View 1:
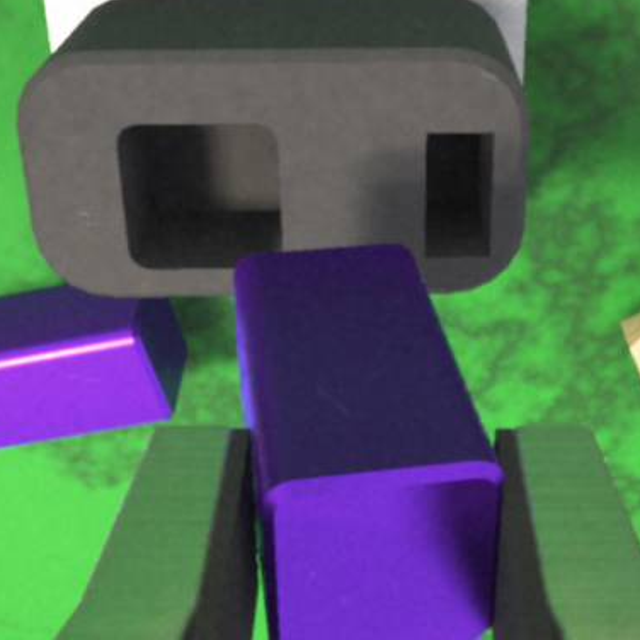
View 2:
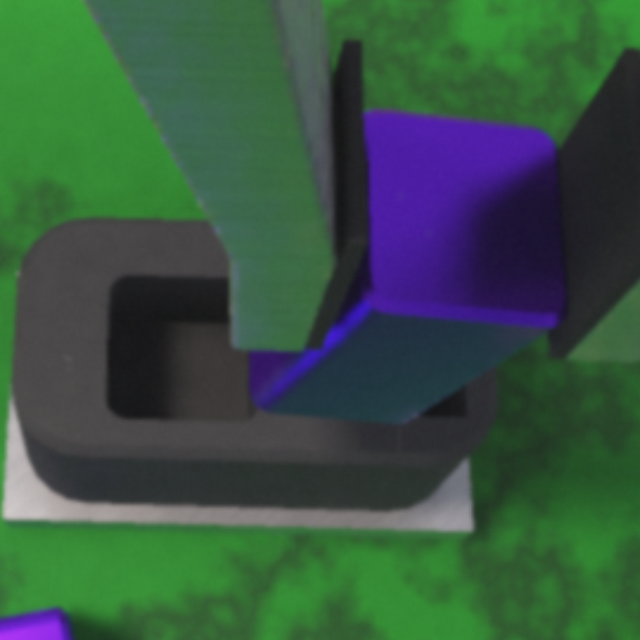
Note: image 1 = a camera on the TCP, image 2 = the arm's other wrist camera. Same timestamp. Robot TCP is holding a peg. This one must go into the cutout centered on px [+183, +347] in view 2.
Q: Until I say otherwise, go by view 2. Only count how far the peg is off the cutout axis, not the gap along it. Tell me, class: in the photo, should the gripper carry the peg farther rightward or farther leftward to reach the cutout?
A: It should carry it farther leftward.
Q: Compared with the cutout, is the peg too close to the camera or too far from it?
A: Too close
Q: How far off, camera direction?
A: 1.6 mm too close to the camera.
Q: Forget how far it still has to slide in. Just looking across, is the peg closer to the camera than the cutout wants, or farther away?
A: closer
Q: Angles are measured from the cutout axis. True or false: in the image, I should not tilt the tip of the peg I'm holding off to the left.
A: True
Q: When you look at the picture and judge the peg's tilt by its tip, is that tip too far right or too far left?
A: The tip is too far left.
